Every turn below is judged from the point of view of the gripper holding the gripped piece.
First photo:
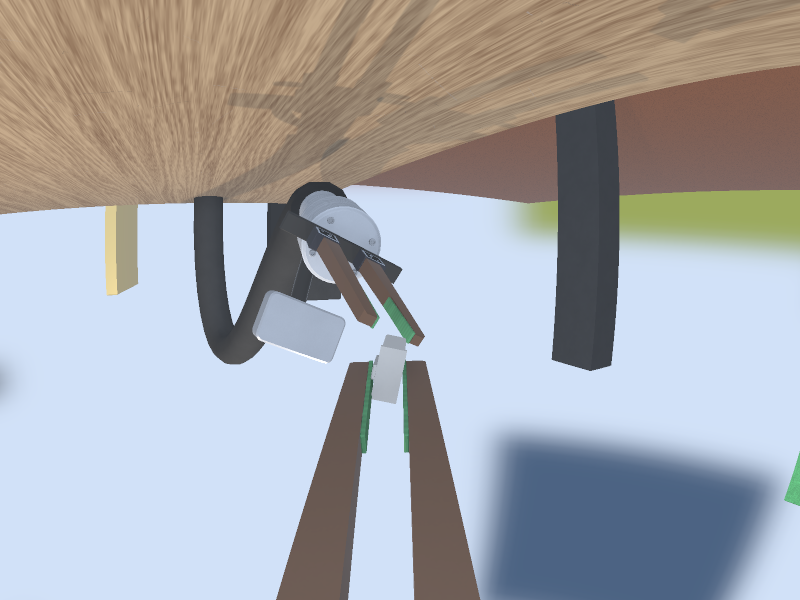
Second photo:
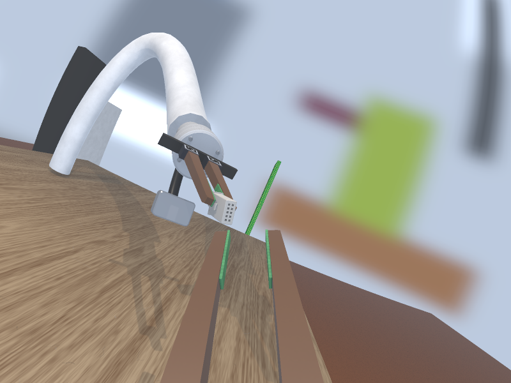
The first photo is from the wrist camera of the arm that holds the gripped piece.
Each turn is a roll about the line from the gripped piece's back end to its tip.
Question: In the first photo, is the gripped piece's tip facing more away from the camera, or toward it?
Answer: Away

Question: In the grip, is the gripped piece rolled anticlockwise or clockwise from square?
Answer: Clockwise
